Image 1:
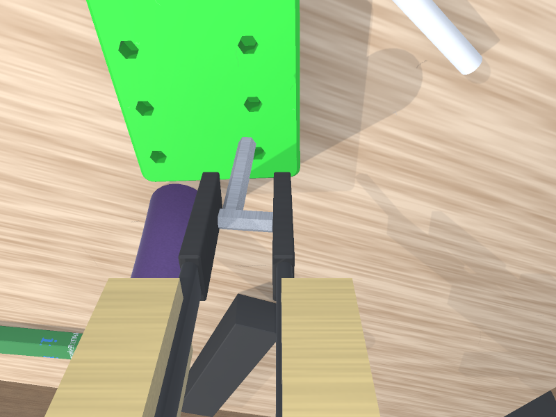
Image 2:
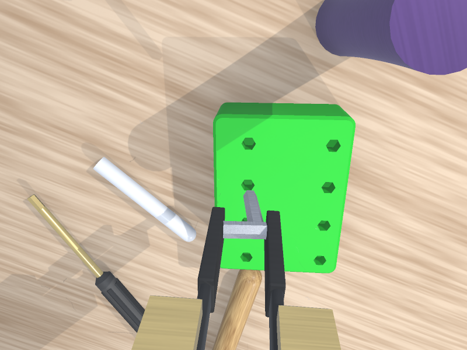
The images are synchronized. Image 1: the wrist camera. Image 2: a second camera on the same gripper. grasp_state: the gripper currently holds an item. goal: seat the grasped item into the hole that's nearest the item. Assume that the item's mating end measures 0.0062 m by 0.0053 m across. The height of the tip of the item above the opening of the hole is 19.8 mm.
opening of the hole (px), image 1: (253, 104)
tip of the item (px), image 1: (247, 142)
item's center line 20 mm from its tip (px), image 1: (238, 183)
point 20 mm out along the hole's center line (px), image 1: (251, 133)
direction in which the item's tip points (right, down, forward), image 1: [0.09, -0.73, 0.67]
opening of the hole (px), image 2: (247, 185)
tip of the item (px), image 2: (249, 195)
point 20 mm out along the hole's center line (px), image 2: (246, 202)
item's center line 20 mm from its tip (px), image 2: (253, 213)
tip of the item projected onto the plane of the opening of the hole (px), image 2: (250, 178)
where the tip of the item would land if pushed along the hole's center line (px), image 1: (249, 113)
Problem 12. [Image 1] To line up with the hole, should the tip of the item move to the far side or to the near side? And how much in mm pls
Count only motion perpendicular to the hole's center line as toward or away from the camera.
3.9 mm to the near side
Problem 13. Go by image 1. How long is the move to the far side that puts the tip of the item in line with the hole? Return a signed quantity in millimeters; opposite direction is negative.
-3.9
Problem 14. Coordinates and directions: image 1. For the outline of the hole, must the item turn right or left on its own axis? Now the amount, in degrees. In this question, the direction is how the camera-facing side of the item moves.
2° left
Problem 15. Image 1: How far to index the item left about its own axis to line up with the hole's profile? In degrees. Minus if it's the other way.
2
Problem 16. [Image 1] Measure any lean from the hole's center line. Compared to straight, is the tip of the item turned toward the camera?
Yes
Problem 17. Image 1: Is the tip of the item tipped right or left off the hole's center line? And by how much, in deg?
5° right
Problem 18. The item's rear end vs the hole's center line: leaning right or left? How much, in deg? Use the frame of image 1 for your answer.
5° left
